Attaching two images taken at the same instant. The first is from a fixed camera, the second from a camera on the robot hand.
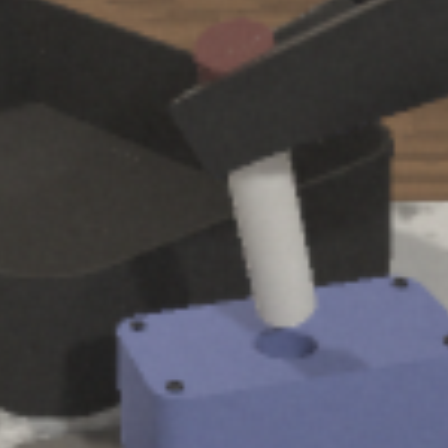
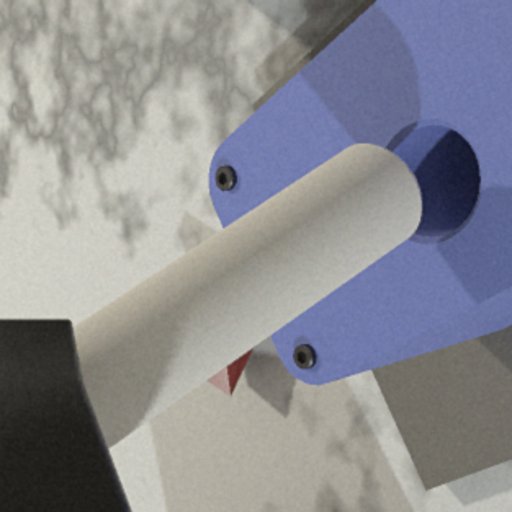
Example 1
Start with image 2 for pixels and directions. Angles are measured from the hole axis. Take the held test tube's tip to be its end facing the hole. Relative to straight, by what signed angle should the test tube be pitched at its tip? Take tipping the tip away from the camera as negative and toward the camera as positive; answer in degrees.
-8°
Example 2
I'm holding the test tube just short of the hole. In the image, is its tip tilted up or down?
Up
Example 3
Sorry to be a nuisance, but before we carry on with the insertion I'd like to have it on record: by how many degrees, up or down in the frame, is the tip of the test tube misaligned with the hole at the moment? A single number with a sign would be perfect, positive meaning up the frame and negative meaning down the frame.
+19°
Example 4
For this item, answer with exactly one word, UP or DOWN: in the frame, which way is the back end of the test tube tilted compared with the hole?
DOWN
